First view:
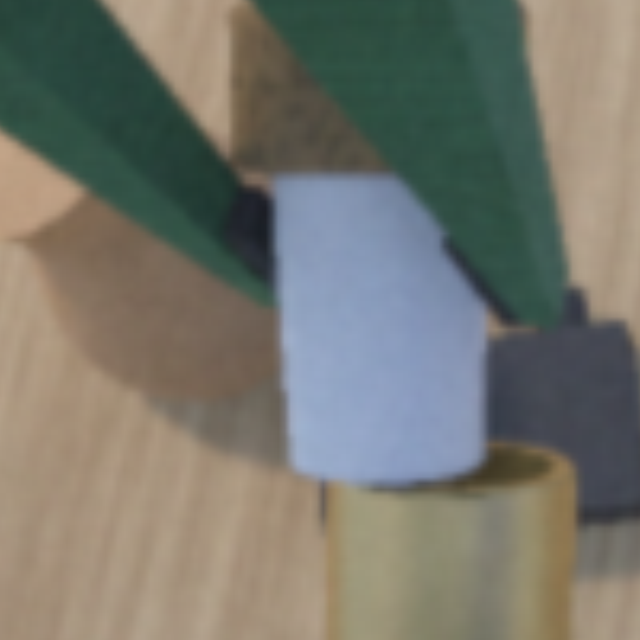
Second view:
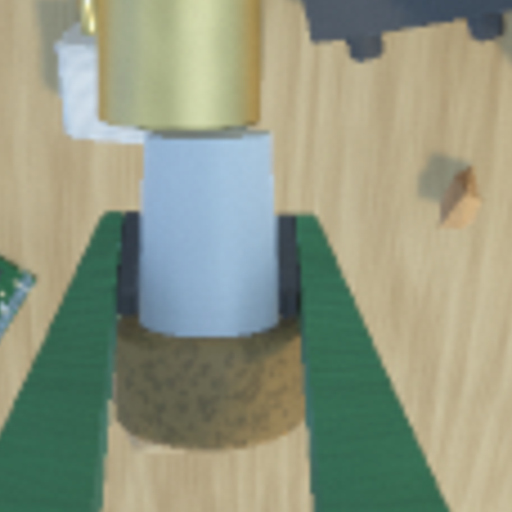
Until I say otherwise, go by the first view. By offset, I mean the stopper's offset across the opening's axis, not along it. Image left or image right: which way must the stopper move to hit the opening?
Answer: Image right

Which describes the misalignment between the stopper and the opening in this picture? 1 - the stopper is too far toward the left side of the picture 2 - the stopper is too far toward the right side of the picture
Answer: 1

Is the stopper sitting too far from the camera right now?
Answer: No

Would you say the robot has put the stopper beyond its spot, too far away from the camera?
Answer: No
